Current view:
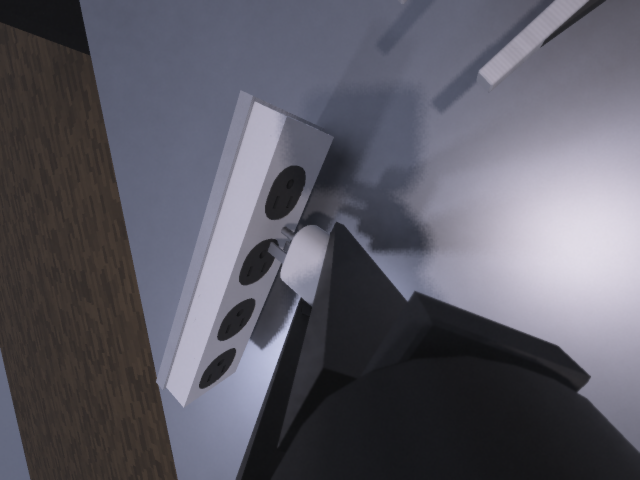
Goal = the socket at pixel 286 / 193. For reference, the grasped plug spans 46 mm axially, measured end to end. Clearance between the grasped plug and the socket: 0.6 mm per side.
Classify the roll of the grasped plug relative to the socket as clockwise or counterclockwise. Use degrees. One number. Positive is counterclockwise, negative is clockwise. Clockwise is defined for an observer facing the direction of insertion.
1

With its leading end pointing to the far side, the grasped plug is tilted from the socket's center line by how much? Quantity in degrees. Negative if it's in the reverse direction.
9

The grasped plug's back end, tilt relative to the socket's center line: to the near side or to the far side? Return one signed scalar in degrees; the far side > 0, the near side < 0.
-9

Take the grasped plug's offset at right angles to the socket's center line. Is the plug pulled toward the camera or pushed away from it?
pushed

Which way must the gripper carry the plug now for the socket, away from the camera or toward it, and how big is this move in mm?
Toward the camera, 14 mm.
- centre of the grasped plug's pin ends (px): [280, 238]
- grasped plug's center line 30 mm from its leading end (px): [315, 265]
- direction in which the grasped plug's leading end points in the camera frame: [-0.70, -0.50, 0.51]
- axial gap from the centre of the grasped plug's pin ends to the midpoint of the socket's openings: 5 mm
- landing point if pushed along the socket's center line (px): [274, 234]
